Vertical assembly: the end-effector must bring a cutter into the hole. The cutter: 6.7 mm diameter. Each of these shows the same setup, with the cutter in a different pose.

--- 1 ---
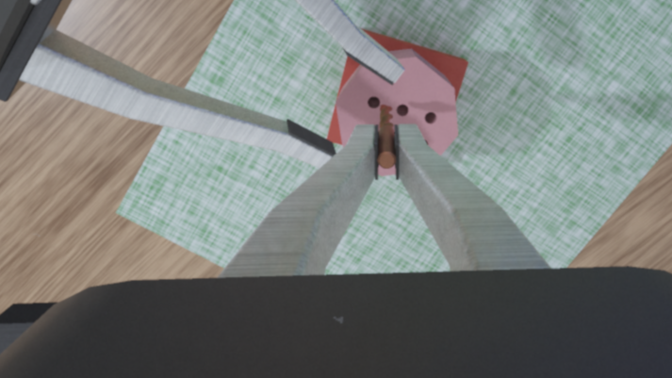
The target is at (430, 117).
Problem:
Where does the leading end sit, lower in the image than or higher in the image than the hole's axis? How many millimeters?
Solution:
higher, 9.3 mm

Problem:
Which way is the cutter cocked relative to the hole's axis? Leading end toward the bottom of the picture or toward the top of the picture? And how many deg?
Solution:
0°

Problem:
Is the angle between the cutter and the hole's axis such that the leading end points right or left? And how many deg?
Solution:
0°

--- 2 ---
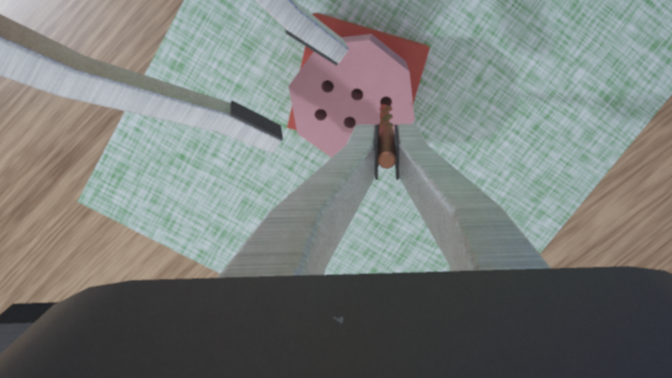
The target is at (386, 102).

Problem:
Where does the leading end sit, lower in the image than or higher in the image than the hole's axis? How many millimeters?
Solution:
0.0 mm

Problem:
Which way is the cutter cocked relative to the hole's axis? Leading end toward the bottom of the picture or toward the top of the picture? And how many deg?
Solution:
0°

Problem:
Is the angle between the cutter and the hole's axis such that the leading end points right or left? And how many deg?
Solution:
0°

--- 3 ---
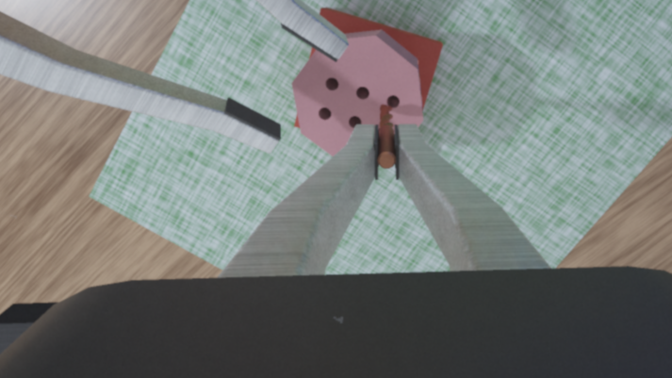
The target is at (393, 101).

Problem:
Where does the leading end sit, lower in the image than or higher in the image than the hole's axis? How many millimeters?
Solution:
lower, 3.3 mm

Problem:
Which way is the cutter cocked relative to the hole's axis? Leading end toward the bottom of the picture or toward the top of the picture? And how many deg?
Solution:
0°

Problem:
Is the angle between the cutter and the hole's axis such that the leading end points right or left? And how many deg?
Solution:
left, 4°

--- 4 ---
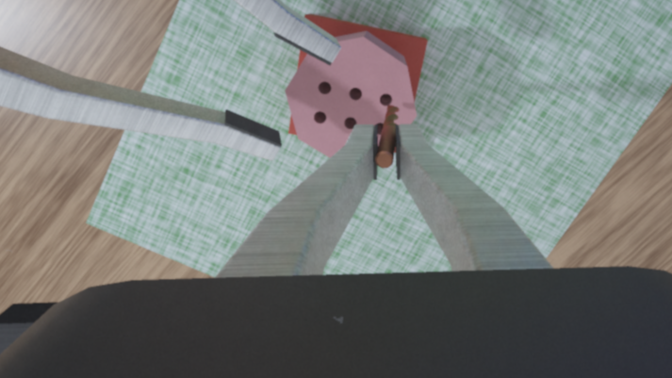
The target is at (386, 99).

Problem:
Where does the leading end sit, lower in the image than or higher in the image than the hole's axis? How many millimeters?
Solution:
lower, 3.4 mm

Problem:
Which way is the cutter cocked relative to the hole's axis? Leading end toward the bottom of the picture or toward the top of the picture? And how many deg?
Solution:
down, 1°

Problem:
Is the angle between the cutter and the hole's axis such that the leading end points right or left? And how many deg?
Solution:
right, 3°
